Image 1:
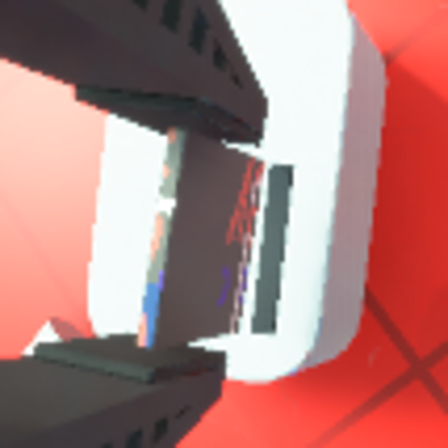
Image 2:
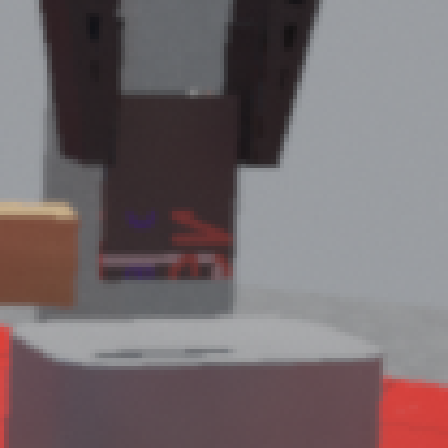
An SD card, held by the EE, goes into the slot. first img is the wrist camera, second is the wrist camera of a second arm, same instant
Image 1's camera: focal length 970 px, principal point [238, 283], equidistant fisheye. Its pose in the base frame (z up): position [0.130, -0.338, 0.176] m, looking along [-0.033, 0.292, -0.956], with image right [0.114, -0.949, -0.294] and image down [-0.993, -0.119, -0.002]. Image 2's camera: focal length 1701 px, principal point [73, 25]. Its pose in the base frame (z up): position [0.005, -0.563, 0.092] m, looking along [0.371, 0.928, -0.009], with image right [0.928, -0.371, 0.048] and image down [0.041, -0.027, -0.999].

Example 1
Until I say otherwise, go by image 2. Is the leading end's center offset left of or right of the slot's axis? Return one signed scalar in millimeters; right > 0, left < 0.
-0.2

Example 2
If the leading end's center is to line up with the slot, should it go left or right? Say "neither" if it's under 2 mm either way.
neither

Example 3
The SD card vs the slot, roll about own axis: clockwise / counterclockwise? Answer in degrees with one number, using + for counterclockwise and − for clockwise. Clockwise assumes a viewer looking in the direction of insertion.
-3

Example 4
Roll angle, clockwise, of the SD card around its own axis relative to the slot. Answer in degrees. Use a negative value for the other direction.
3
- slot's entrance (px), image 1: [272, 249]
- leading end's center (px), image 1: [246, 245]
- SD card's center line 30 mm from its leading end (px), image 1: [167, 238]
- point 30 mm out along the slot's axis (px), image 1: [208, 240]
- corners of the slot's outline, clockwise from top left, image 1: [269, 162], [294, 165], [275, 336], [250, 332]
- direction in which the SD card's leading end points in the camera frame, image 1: [0.30, -0.01, 0.96]
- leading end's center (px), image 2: [166, 279]
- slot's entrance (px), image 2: [163, 353]
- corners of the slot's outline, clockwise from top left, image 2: [89, 353], [225, 348], [236, 353], [98, 357]
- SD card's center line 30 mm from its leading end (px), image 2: [172, 104]
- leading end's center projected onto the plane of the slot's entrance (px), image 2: [162, 352]
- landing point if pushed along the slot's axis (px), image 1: [270, 248]
